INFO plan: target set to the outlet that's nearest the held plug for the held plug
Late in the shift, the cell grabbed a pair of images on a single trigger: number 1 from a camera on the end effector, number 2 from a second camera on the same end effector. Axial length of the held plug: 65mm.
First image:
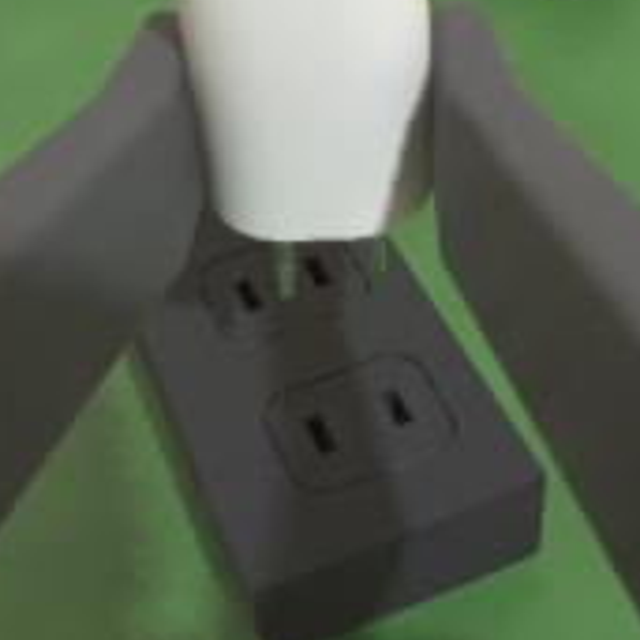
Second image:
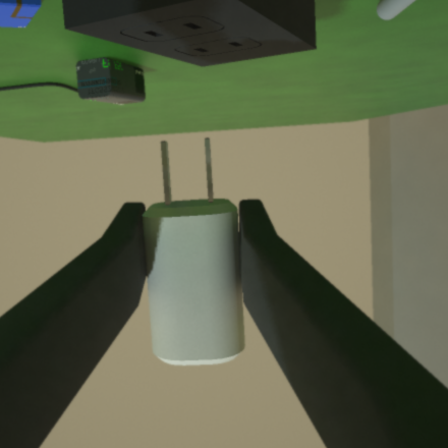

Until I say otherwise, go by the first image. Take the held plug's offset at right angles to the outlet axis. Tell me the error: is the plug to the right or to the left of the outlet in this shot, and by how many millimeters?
To the left, 2 millimeters

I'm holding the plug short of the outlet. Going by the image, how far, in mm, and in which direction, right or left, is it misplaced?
2 mm, left

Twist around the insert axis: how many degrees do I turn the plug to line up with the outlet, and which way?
24°, counterclockwise
